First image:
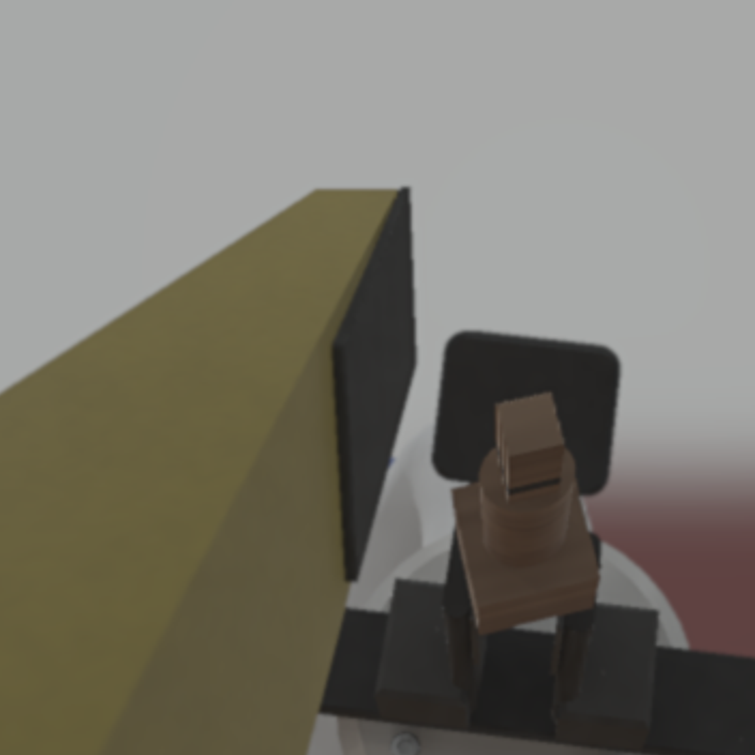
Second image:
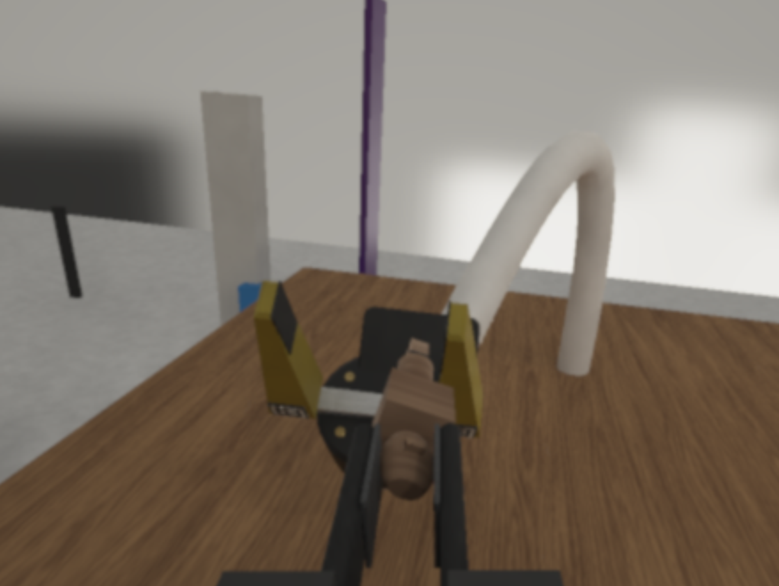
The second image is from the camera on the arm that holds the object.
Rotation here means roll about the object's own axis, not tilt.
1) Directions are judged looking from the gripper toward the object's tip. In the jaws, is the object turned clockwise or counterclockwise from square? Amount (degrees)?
Clockwise, 21°
